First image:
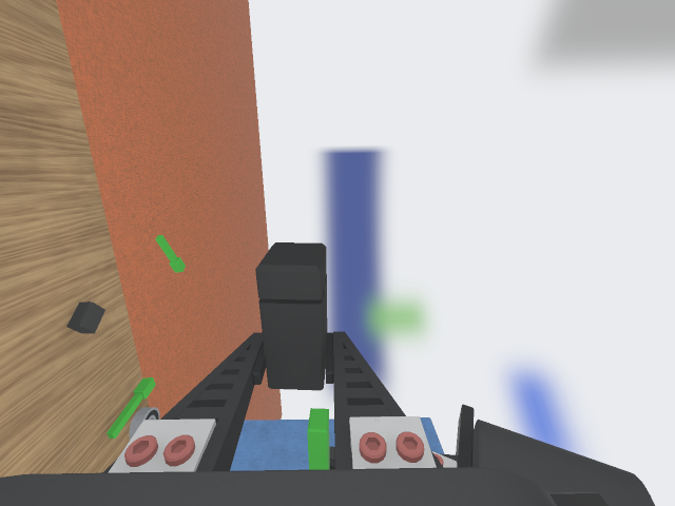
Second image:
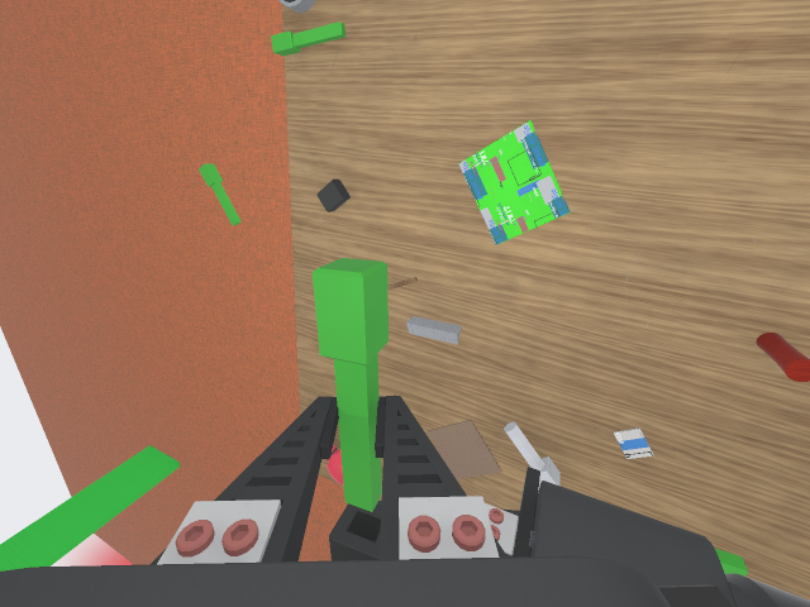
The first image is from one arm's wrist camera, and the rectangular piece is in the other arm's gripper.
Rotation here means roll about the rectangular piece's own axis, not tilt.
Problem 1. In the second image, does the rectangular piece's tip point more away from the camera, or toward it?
Away

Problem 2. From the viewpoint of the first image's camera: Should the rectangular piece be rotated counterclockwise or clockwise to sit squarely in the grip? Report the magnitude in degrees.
Clockwise, 23 degrees
